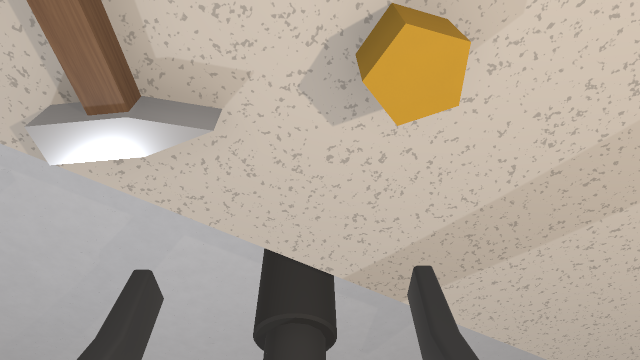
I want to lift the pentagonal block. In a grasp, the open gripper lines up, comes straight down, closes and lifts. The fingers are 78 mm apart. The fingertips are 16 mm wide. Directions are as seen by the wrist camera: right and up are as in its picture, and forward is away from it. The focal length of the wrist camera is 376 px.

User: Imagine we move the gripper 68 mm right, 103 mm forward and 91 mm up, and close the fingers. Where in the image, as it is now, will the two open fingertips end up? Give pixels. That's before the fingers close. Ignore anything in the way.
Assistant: (351, 79) and (484, 78)

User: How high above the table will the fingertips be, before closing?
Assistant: 23 mm

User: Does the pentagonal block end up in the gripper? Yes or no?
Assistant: Yes

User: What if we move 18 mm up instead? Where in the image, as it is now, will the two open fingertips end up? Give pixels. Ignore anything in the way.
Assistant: (158, 226) and (410, 223)

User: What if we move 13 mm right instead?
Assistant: (201, 285) and (453, 281)

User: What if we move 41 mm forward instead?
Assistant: (200, 258) and (386, 255)
